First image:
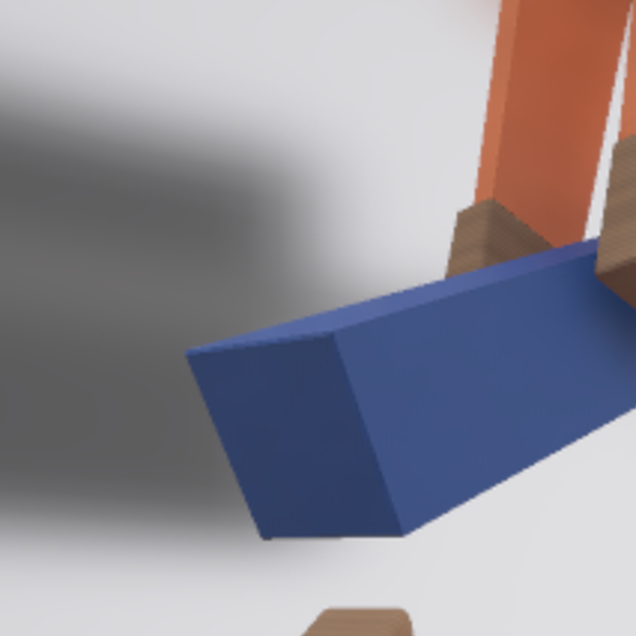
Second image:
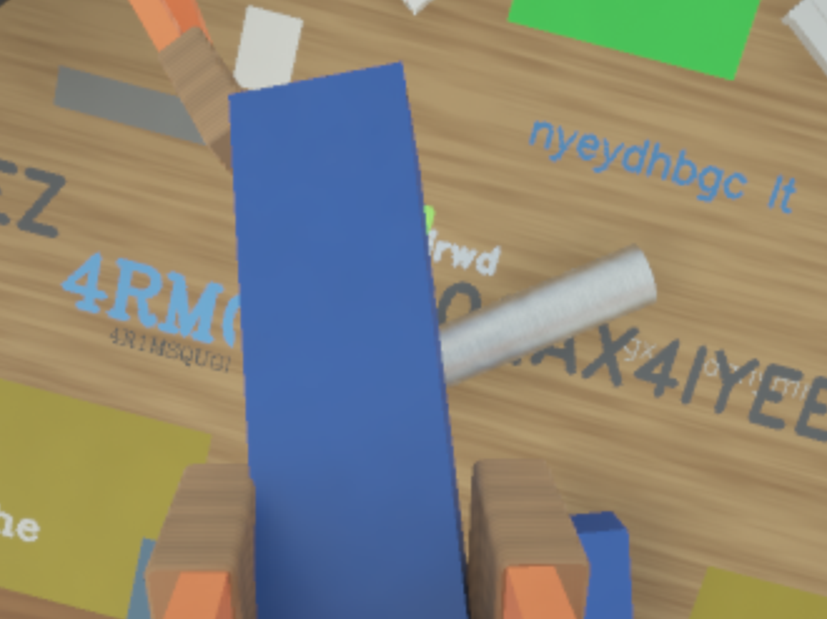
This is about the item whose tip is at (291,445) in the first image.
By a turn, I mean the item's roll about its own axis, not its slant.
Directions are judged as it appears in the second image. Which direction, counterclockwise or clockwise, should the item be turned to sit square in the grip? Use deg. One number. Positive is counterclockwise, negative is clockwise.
-8.9
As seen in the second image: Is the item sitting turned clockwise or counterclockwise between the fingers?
counterclockwise
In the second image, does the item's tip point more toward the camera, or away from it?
away
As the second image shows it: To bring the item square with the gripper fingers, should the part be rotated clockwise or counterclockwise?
clockwise
